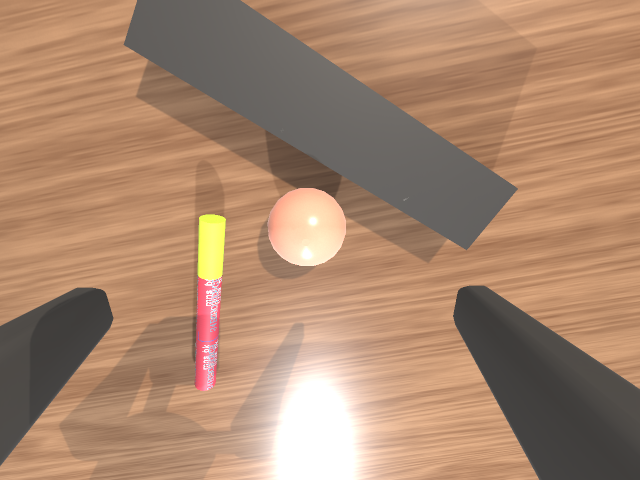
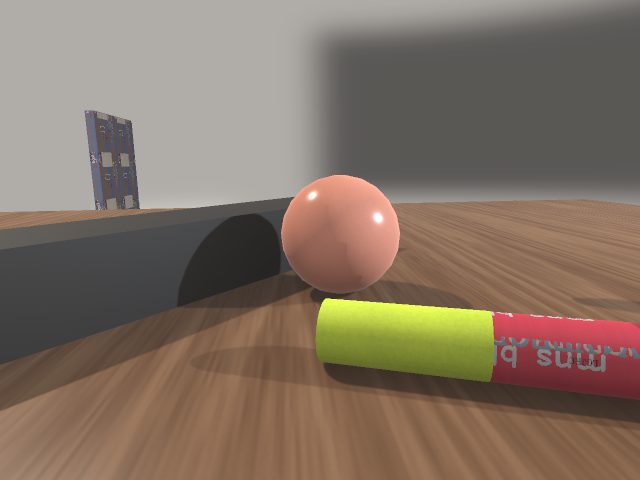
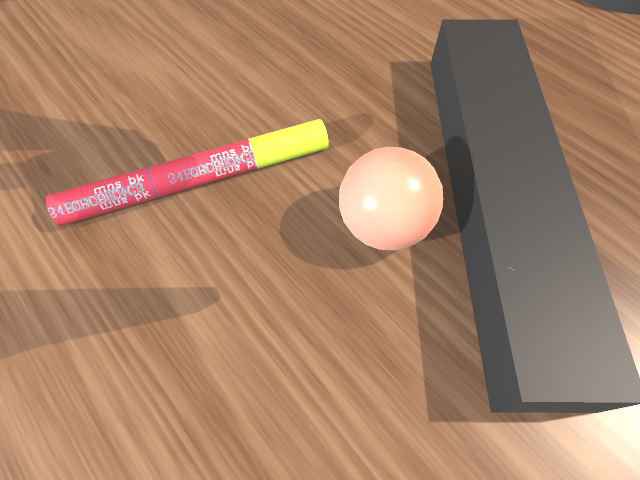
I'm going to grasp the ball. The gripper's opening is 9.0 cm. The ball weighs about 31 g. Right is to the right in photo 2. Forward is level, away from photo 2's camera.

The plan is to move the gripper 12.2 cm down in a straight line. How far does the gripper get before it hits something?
About 10.1 cm
